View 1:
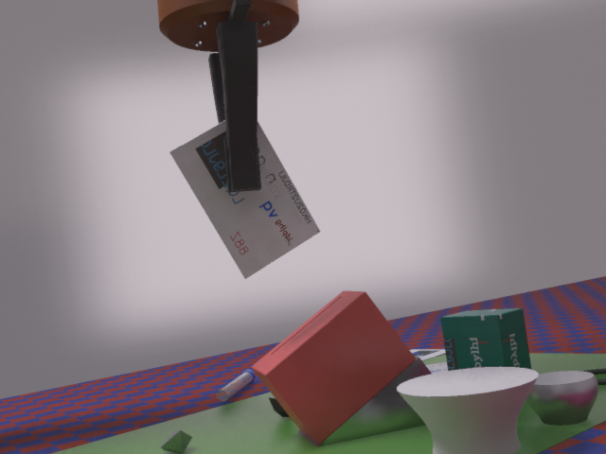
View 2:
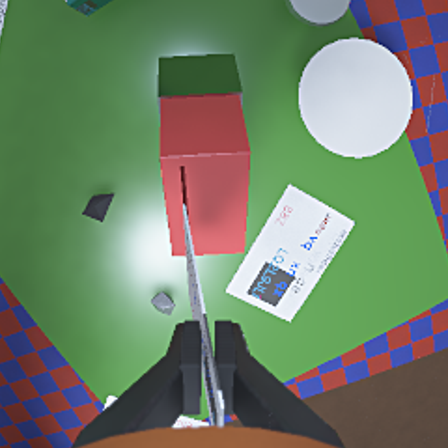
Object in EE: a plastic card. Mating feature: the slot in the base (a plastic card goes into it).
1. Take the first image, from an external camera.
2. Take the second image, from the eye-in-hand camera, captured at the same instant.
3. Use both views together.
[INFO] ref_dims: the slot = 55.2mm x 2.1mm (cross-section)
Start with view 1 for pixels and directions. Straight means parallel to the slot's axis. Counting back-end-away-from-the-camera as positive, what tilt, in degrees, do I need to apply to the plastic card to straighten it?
5 degrees
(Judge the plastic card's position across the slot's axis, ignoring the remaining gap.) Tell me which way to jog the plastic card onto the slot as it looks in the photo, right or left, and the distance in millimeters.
Left, 14 millimeters
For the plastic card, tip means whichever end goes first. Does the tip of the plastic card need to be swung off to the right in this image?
Yes.
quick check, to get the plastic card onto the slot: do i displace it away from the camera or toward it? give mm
toward the camera, 2 mm
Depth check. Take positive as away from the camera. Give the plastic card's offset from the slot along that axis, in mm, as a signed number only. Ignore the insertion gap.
+2
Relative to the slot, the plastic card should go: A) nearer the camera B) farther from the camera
A
